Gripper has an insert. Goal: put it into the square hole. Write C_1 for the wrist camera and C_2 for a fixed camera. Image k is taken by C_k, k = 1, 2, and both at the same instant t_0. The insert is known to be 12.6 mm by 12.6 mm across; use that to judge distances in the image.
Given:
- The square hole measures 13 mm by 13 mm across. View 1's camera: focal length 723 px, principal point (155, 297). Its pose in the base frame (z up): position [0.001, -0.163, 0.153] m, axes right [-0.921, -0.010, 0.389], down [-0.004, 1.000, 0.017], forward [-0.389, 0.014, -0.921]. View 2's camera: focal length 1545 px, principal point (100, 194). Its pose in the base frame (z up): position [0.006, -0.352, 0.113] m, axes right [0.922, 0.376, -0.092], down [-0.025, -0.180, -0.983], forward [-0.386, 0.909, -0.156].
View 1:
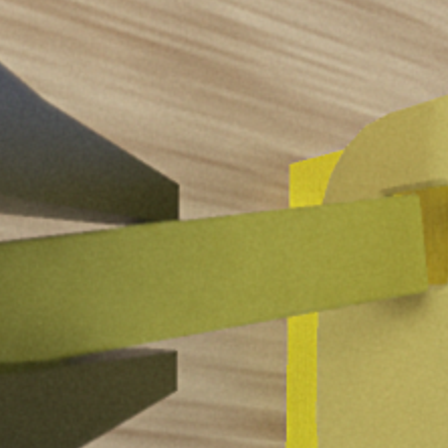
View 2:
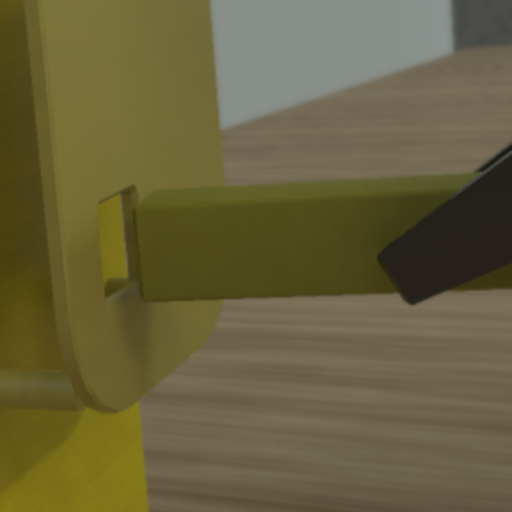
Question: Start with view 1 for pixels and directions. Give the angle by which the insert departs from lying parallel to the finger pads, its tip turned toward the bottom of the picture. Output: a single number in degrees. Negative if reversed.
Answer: -8
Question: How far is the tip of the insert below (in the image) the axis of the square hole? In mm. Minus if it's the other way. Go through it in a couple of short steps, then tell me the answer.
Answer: Tip at (393, 245), square hole at (410, 236)
Gap along the axis ≈ 2.8 mm
Pushed straight in, it lands at (409, 245)
Its miss has a component of 9.1 px toward the bottom of the picture
Scale that way ≈ 7.41 px/mm
Offset = 9.1 / 7.41 = 1.2 mm
Answer: +1.2
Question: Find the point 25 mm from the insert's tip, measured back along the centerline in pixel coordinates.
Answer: (231, 268)
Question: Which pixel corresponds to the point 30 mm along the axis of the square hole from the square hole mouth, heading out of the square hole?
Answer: (213, 227)
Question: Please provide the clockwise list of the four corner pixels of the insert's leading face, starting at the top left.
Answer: (361, 206), (419, 197), (428, 287), (369, 287)
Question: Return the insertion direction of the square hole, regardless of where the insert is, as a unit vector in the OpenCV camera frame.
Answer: [0.92, 0.00, 0.39]
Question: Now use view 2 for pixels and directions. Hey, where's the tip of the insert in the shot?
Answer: (145, 245)
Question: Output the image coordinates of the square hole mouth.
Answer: (122, 246)
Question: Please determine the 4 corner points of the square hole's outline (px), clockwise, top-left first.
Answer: (98, 206), (135, 188), (143, 283), (108, 307)
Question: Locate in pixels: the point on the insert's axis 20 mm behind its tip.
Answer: (299, 238)
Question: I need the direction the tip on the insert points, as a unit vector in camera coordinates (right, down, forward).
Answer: [-0.97, 0.05, 0.25]
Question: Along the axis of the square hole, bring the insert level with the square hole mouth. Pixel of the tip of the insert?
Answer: (125, 245)
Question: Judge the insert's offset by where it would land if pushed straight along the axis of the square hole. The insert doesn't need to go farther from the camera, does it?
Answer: No, it doesn't.
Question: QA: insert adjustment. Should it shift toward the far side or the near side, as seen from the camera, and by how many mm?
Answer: Near side, 1.2 mm
